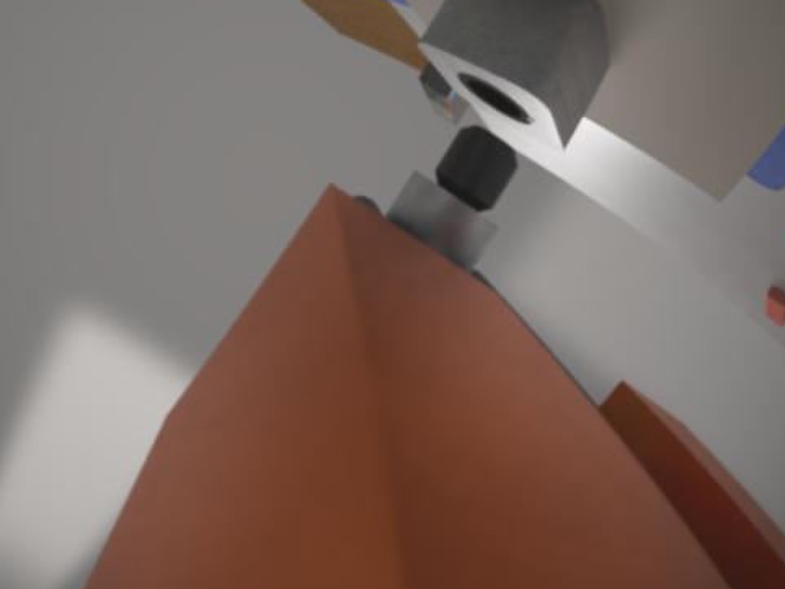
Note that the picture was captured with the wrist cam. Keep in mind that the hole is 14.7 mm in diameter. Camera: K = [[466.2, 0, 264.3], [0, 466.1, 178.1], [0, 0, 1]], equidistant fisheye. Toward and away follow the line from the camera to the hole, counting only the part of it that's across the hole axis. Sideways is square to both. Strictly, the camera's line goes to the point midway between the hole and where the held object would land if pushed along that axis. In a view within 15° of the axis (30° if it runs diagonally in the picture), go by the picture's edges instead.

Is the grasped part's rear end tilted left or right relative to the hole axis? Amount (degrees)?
1° right
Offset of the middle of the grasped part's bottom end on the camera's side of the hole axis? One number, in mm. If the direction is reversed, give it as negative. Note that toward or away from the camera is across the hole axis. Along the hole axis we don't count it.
12
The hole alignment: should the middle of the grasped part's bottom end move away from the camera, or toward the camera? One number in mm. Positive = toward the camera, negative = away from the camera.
-12
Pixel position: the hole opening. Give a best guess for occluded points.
[494, 98]
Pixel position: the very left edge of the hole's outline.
[467, 81]
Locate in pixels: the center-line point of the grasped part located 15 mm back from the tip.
[455, 202]
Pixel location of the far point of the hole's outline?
[491, 104]
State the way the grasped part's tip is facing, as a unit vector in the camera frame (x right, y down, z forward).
[0.51, -0.84, -0.19]
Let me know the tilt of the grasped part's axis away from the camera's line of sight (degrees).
82
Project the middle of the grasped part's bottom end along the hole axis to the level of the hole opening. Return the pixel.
[518, 99]
